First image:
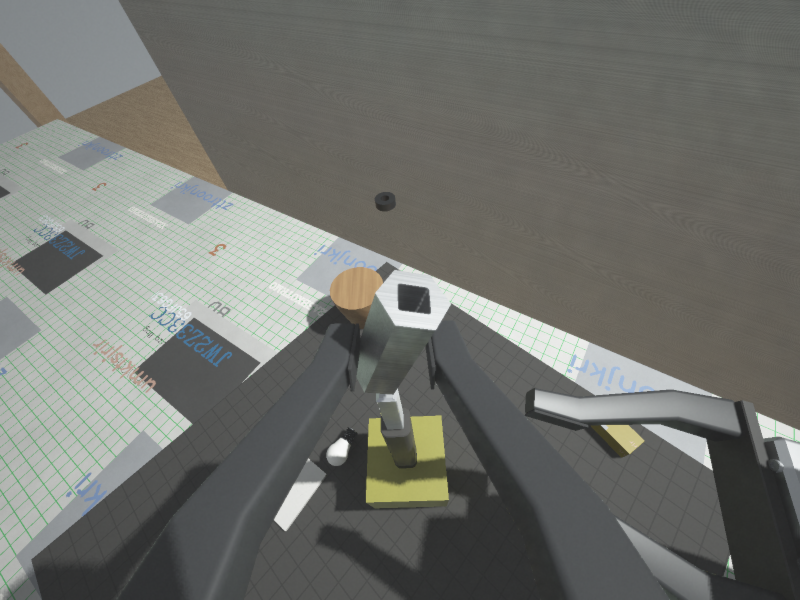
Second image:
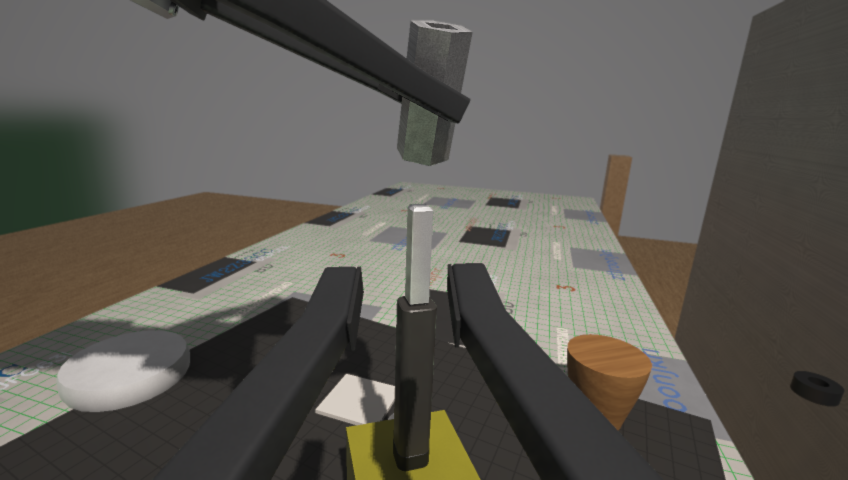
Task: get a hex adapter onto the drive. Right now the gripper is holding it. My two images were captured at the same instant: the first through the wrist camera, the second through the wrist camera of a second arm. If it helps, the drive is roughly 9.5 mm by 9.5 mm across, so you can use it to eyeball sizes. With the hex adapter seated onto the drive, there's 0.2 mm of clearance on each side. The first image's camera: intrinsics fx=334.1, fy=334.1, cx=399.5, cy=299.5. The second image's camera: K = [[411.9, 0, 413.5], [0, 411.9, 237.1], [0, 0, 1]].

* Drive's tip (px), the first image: (386, 390)
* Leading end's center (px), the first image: (379, 370)
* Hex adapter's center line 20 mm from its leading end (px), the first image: (390, 346)
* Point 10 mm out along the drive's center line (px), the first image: (383, 382)
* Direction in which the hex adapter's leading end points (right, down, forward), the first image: [-0.25, 0.58, 0.77]
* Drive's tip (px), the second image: (420, 205)
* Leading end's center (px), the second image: (422, 154)
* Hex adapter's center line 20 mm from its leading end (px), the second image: (429, 108)
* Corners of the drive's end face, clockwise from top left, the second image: (409, 204), (426, 203), (431, 207), (414, 207)
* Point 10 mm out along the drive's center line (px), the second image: (421, 183)
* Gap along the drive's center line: 22.3 mm
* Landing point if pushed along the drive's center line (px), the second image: (420, 205)
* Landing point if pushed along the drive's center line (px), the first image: (385, 390)
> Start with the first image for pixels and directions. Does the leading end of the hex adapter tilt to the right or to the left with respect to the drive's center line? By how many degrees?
Left, 18 degrees
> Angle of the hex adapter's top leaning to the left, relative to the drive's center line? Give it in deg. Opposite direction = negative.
-18
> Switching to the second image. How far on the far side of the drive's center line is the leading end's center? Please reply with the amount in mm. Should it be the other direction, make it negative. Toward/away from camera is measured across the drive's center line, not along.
0.1
